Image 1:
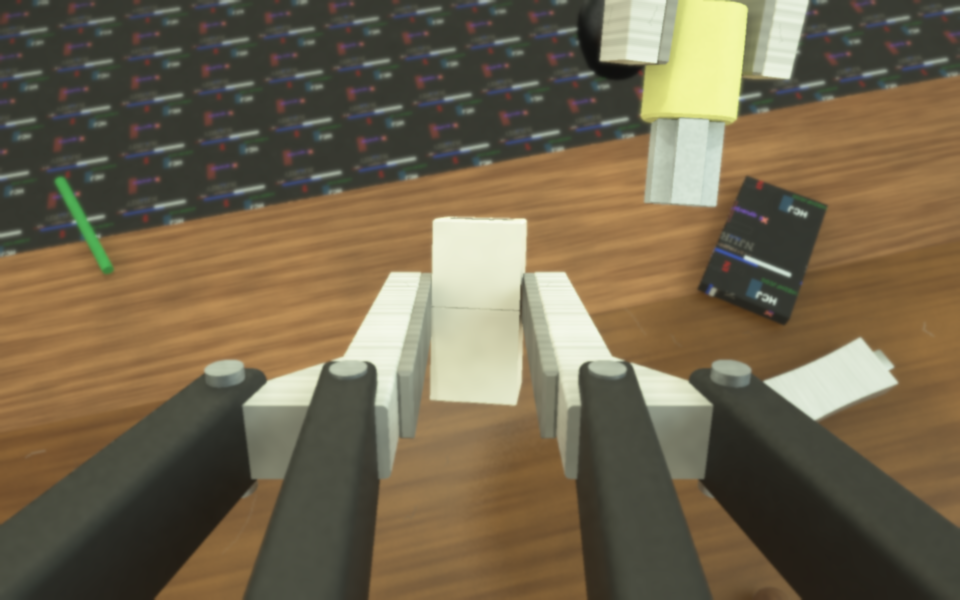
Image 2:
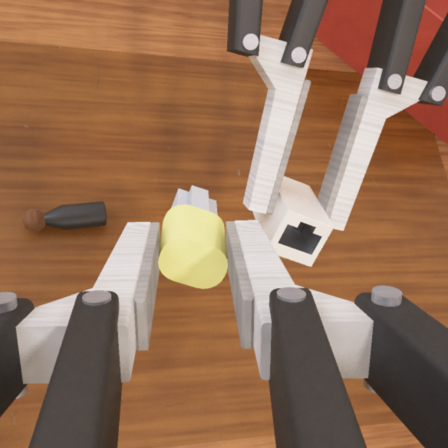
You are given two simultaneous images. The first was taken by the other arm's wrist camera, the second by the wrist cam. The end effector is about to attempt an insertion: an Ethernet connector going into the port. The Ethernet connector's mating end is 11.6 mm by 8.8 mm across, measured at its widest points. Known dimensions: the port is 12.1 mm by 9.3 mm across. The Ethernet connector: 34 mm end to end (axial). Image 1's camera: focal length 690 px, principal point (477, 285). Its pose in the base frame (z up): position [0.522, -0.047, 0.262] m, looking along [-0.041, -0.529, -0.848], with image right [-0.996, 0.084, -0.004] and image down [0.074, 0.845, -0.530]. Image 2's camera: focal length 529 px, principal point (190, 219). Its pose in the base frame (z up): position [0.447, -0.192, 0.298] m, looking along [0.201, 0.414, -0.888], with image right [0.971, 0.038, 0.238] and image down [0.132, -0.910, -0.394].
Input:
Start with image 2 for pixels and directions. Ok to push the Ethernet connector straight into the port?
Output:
Not yet. Tilt the Ethernet connector's back end 2 degrees to the right, pivoting on its tip. Roll it 3 degrees clockwise, as seen from its back end. Shift the Ethernet connector 27.6 mm to the right and 23.5 mm away from the viewer. Then slide it straight in.
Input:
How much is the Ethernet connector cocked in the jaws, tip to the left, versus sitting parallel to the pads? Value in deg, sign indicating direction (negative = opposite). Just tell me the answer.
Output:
-1
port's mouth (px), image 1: (482, 219)
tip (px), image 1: (678, 205)
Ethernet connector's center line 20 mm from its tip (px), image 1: (690, 93)
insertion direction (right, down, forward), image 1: [-0.02, 0.99, 0.13]
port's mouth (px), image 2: (299, 239)
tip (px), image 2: (193, 204)
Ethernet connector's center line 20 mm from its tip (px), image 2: (193, 235)
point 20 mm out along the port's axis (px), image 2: (315, 273)
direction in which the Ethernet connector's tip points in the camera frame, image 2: [0.01, -0.43, 0.90]
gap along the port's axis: 3.6 mm
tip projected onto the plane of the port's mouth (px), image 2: (193, 199)
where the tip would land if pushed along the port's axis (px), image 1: (677, 224)
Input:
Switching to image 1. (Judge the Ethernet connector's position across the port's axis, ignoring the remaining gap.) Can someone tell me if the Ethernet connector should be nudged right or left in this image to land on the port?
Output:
It should be nudged left.
